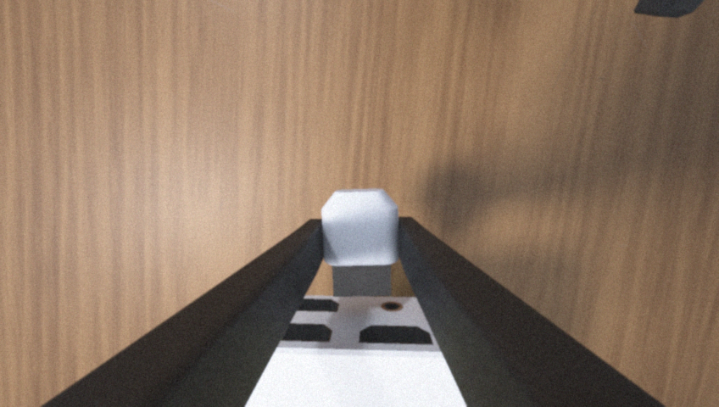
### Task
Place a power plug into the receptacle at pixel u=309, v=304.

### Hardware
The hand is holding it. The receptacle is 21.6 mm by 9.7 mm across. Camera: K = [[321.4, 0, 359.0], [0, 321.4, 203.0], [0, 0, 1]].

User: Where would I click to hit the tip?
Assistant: (362, 291)

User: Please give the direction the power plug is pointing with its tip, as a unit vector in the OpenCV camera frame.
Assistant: [0.03, 0.99, 0.15]

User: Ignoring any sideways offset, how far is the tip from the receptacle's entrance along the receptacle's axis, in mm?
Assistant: 7.6 mm

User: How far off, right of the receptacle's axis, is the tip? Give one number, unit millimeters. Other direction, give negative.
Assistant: +20.1

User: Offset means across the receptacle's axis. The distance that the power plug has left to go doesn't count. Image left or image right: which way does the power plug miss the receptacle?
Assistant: Image right

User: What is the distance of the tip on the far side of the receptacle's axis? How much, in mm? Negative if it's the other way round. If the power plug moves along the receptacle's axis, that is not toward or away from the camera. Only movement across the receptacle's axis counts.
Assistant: -6.8

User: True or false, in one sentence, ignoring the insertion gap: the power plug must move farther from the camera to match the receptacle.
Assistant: True, it must move farther from the camera.

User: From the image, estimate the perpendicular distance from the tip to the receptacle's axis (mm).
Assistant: 21.2

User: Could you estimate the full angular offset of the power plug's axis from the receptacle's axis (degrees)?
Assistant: 2
